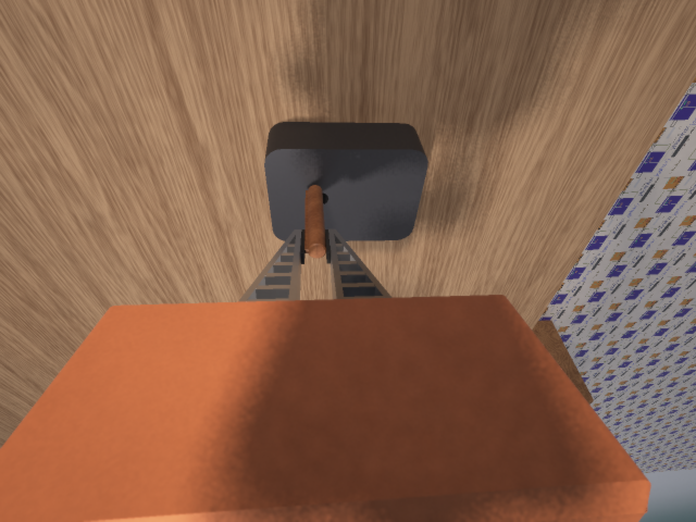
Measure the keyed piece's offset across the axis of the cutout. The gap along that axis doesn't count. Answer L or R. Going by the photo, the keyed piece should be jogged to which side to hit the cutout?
R

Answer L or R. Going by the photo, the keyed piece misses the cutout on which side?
L

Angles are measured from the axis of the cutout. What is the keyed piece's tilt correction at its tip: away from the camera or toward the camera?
The tip needs 9° toward the camera.

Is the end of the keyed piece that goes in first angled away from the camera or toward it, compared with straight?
away

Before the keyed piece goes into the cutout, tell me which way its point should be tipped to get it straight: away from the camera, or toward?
Toward

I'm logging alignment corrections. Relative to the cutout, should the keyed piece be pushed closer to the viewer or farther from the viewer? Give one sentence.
It should be pushed farther from the viewer.
